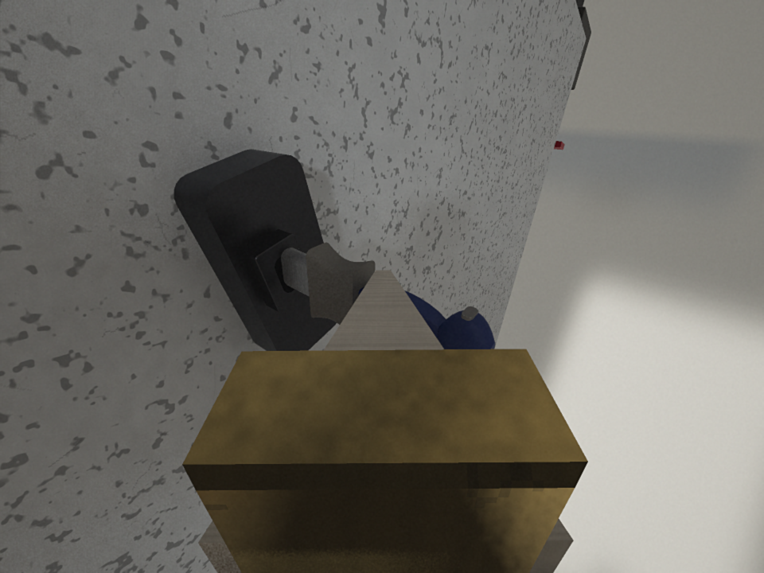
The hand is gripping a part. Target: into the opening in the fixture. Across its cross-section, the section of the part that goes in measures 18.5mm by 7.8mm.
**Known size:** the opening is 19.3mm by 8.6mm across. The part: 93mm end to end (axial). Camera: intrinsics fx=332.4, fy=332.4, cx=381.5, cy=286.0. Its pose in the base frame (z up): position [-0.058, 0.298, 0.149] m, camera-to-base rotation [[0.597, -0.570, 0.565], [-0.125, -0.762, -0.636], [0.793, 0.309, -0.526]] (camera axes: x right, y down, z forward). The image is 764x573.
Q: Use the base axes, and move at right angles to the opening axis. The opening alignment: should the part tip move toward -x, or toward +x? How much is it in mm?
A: -x, 2 mm

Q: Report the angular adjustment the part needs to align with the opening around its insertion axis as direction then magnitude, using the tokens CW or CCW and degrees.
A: CCW 12

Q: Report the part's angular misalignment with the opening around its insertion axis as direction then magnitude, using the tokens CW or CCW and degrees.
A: CW 12

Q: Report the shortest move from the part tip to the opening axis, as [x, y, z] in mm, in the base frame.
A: [-2.3, -3.3, 0.0]

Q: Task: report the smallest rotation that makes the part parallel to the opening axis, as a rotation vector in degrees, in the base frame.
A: [-3, 0, 0]

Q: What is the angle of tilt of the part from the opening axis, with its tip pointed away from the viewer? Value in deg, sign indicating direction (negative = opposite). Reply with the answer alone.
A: -2

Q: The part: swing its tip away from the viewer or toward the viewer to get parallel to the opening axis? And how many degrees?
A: away, 2°

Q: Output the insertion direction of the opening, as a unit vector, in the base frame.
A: [0.00, 0.00, -1.00]

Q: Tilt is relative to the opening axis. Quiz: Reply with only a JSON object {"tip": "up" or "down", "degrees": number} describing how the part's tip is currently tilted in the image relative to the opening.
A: {"tip": "up", "degrees": 2}

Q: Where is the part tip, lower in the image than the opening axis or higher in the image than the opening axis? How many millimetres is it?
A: higher, 4 mm
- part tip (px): (289, 266)
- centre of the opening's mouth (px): (286, 274)
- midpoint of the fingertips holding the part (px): (383, 305)
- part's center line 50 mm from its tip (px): (378, 309)
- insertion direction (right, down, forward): [-0.79, -0.31, 0.53]
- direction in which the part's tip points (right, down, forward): [-0.80, -0.35, 0.49]
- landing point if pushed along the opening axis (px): (288, 266)
